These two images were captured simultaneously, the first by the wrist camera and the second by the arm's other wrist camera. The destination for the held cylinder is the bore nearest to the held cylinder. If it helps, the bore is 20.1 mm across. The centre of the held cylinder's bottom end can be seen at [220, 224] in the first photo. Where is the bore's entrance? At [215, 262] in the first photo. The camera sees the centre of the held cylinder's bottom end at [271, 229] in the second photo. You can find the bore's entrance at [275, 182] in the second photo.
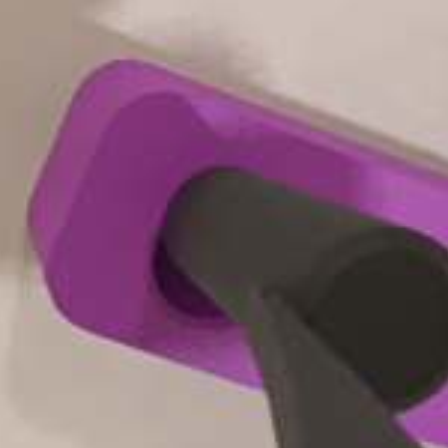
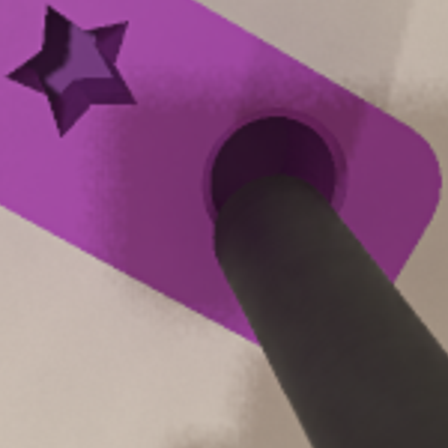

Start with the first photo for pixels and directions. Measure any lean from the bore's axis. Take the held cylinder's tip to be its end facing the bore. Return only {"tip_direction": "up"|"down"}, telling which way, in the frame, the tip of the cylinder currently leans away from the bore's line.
{"tip_direction": "down"}
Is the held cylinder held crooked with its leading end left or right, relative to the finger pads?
right
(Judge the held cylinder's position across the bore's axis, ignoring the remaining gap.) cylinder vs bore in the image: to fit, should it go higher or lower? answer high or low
low
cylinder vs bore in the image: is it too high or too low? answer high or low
high
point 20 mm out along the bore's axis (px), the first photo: [243, 298]
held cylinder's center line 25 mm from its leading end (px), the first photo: [251, 243]
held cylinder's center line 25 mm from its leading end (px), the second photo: [311, 292]
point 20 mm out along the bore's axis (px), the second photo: [306, 208]
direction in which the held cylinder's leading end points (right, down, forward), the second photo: [-0.03, -0.20, 0.98]
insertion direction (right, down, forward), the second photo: [-0.01, -0.06, 1.00]
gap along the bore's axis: 2 mm
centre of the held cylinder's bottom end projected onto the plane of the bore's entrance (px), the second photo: [268, 226]
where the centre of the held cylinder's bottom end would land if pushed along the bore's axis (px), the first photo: [217, 220]
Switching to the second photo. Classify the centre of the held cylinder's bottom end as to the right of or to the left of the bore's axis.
left
